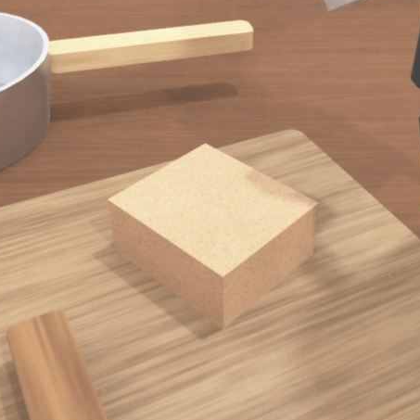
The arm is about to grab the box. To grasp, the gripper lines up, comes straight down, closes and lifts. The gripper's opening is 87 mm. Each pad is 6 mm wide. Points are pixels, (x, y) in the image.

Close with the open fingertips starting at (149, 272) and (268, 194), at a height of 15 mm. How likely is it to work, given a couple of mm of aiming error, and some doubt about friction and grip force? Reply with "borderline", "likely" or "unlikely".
likely
